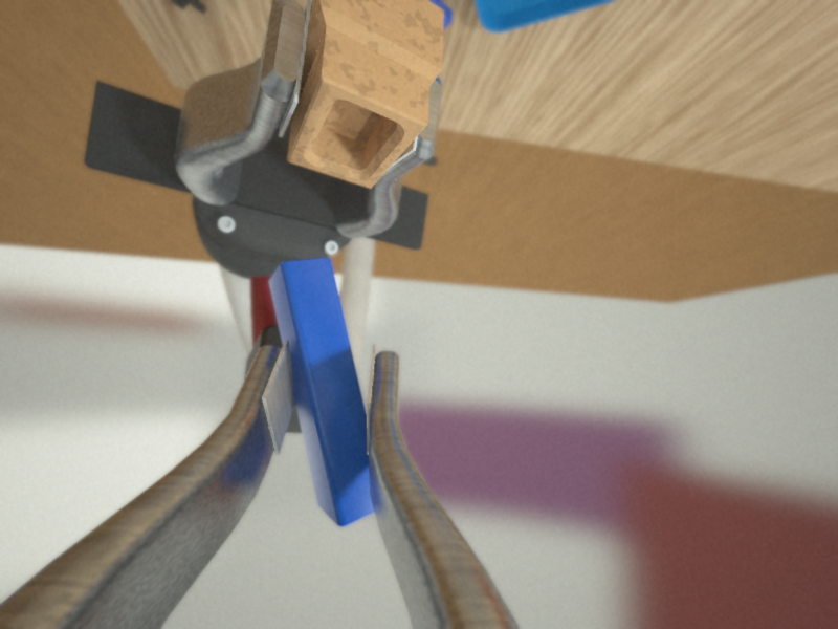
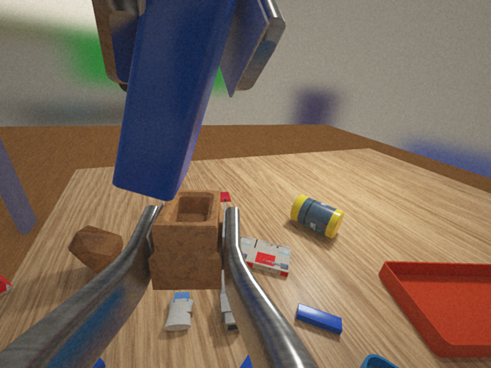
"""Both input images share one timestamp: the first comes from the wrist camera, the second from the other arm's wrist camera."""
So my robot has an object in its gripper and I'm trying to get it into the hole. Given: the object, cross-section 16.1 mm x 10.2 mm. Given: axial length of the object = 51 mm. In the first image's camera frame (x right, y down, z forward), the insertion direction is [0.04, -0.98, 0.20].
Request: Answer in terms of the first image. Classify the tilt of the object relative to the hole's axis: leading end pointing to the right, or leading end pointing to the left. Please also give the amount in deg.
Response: Left, 17°

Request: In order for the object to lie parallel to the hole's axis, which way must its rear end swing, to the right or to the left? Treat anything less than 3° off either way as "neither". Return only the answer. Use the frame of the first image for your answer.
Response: Left

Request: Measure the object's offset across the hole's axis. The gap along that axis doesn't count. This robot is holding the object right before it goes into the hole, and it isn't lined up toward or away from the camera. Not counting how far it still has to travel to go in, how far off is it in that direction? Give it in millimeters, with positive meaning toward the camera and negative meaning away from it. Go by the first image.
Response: -19.6 mm

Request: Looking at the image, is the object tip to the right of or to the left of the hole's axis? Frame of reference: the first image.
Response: Left

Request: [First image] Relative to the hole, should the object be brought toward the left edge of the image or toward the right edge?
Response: It should be brought toward the right edge.

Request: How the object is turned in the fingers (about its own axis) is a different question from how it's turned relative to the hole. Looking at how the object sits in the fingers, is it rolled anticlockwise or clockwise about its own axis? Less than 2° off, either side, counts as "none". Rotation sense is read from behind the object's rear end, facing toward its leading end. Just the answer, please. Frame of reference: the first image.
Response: Clockwise

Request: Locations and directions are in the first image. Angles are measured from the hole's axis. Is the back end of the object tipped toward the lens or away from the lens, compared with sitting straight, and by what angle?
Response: Away from the lens, 4°
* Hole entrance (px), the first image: x=351, y=145
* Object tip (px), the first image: x=298, y=269
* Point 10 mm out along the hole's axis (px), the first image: x=347, y=197
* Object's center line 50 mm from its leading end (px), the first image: x=350, y=502
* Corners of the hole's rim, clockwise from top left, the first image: x=336, y=102, x=400, y=130, x=362, y=177, x=308, y=159
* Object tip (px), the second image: x=155, y=177
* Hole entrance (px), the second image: x=191, y=205
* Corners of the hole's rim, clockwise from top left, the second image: x=179, y=193, x=210, y=193, x=205, y=219, x=167, y=219
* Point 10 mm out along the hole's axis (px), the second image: x=190, y=176
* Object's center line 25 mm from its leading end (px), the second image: x=189, y=40
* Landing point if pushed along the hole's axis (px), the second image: x=164, y=248
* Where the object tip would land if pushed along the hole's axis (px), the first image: x=306, y=192
